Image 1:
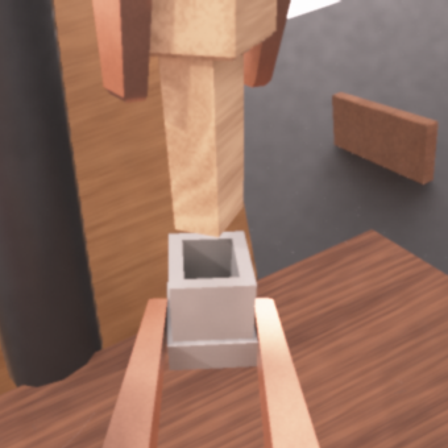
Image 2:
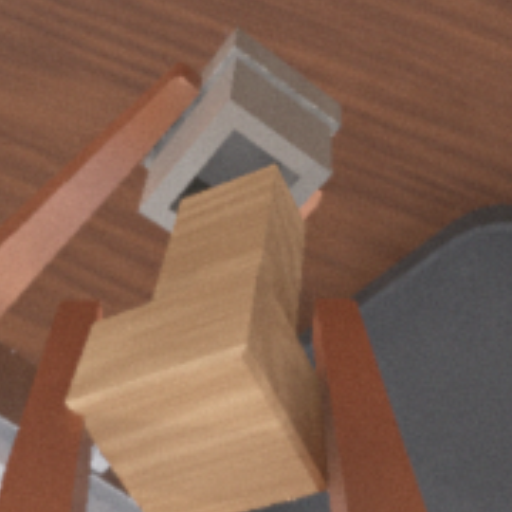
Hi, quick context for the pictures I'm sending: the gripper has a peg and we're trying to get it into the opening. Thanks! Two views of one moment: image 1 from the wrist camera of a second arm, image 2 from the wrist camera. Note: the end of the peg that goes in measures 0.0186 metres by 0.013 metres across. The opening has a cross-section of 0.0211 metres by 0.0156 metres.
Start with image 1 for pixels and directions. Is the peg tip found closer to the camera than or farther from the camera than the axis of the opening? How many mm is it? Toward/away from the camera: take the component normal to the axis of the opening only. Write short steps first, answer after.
Image 1: tip at (210,217), opening at (209,257)
Image 2: tip at (243,212), opening at (233,192)
Let g be the gap along the axis, d the offset away from image 1's camera, and s the offset to the right in image 1
s ≈ 0.3 mm
In image 1 it looks 11.4 mm out along the axis: 0.84 g + 0.54 d = 11.4
In image 2 it looks 3.2 mm out along the axis: 0.49 g - 0.72 d + 0.49 s = 3.2
Solving: g = 11.3 mm, d = 3.5 mm
Answer: farther, 3.5 mm

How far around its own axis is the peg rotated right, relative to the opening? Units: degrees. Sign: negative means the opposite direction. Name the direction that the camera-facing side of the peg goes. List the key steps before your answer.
Across its tip, its midline runs from (189,213) to (231,221)
Matched to the opening, that would run from (187,218) to (233,215)
So it's rolled about 27° left
Answer: -27

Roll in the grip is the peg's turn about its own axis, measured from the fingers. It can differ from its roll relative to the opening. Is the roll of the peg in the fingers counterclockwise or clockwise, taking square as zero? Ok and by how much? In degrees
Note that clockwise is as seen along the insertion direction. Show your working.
Across its tip, its midline runs from (189,213) to (231,221)
Square in the fingers, that would run from (196,209) to (225,225)
So it's rolled about 26° counterclockwise
Answer: counterclockwise, 26 degrees

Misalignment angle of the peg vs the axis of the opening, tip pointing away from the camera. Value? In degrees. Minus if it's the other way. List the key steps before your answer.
Tip at (210,217)
30 mm back along its center line: (205,107)
If it were straight, that would be at (210,106)
The difference has a component of 0.7 px closer to the camera
At about 1.24 px/mm, that's 0.7 / 1.24 = 0.6 mm
Its rear end leans asin(0.6 / 30) = 1° that way, so its tip points farther from the camera
Answer: 1

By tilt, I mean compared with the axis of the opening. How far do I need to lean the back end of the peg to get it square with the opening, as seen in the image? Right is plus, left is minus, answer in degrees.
2°

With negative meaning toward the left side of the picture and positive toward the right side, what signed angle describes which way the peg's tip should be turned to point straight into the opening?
-2°
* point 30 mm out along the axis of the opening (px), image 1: (209,157)
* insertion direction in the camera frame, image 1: [0.00, 0.77, 0.64]
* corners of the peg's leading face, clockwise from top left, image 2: (181,199), (276,163), (305,224), (213,257)
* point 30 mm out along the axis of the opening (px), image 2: (222,281)
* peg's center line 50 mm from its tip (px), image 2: (210,388)
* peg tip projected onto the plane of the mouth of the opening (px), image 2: (246,181)
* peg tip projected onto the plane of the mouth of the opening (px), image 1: (210,251)

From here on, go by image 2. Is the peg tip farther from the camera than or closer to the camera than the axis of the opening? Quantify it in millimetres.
closer, 2.7 mm

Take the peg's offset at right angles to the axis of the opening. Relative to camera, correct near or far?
Far
